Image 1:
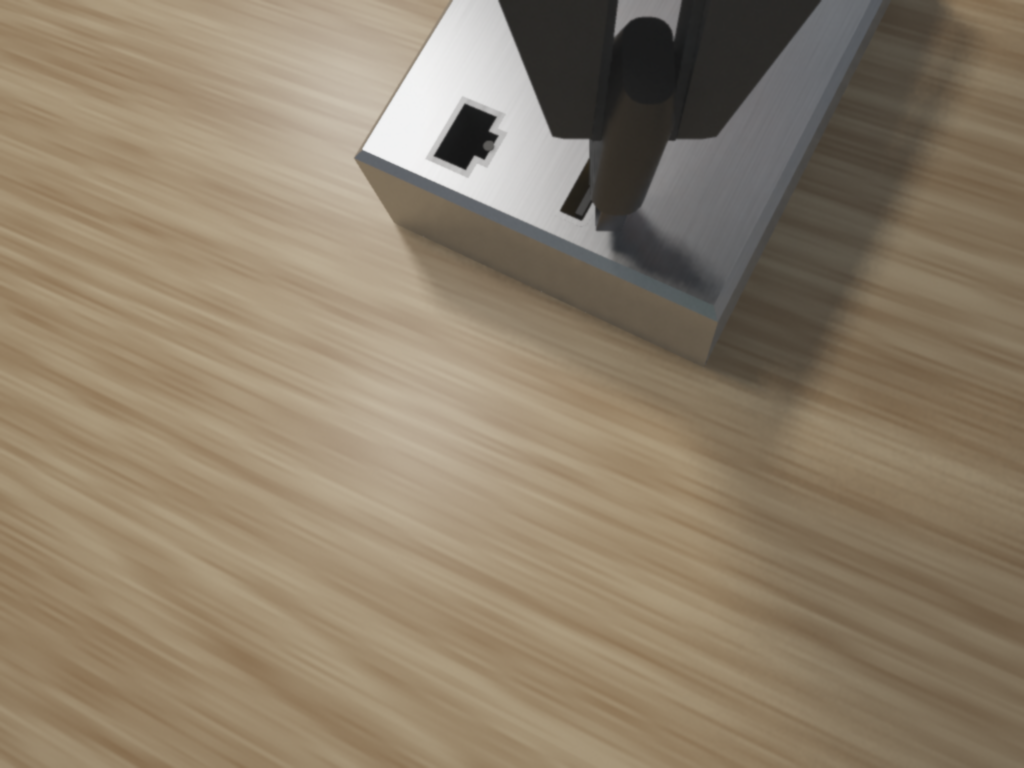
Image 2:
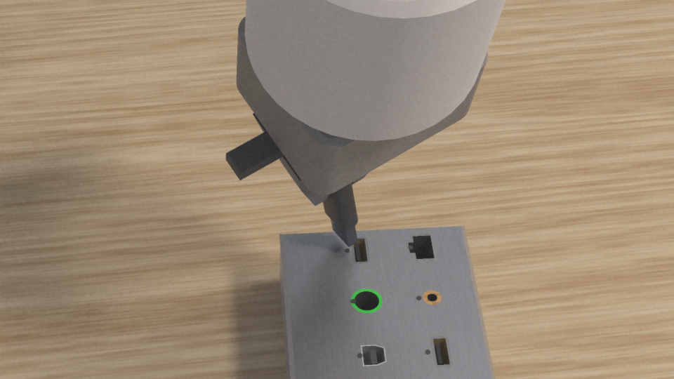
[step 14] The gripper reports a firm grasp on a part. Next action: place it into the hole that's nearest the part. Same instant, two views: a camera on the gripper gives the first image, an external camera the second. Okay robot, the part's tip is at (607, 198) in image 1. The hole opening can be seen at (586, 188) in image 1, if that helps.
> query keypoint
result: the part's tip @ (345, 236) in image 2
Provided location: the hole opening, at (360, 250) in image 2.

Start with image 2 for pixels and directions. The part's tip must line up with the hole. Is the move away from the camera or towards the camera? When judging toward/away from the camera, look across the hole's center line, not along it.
towards

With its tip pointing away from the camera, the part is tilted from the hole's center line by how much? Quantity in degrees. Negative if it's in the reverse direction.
1.6

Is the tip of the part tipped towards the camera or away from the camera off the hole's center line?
away

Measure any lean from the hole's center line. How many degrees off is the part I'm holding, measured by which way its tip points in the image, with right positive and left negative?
8.8°

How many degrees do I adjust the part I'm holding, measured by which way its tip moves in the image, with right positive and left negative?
-8.8°

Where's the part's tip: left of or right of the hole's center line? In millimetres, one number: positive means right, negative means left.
-6.2

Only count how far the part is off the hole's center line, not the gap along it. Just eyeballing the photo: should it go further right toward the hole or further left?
It should go further right.

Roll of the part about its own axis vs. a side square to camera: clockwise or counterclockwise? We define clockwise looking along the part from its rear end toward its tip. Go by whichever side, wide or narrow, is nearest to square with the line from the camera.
counterclockwise

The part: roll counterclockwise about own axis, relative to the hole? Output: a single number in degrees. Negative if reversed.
28.5

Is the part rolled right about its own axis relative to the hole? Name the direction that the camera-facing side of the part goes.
yes
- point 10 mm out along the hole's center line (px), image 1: (583, 160)
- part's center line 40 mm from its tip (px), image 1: (644, 72)
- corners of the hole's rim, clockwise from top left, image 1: (590, 155), (613, 165), (582, 221), (558, 211)
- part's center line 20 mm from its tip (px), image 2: (338, 202)
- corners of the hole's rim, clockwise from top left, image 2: (352, 239), (364, 238), (367, 261), (355, 262)
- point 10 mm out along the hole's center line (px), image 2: (361, 233)
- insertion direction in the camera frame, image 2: [-0.03, 0.69, 0.72]
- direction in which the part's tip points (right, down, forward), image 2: [0.13, 0.67, 0.73]
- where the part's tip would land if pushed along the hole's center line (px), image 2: (344, 245)
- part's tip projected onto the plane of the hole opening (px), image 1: (608, 213)
